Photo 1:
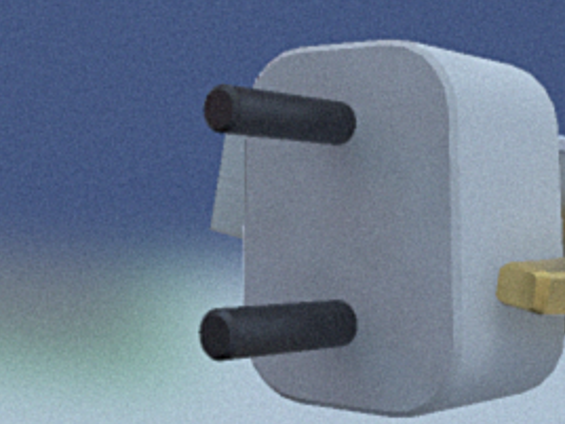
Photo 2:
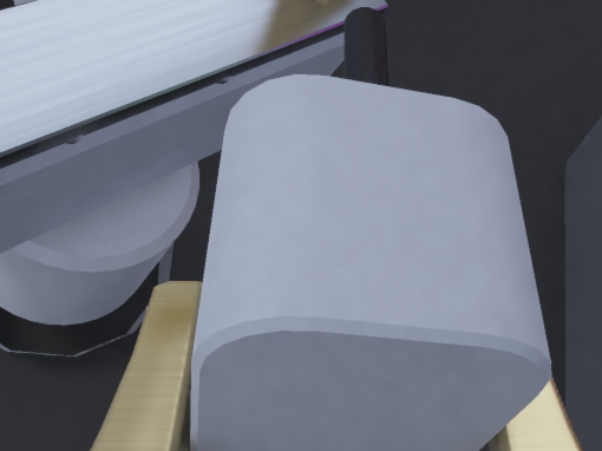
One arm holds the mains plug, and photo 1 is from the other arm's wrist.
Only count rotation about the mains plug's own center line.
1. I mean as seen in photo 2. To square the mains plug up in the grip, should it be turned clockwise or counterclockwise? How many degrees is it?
11° counterclockwise

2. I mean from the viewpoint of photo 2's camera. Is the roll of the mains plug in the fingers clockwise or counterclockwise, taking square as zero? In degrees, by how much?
11° clockwise
